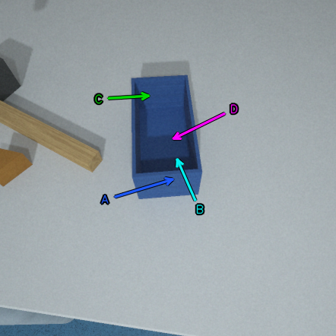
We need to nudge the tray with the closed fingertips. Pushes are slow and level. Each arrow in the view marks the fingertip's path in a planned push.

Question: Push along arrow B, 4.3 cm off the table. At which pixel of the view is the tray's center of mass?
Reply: (164, 137)

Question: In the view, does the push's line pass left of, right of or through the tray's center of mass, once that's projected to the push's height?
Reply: Through it

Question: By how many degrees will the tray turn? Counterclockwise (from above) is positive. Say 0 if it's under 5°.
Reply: 0
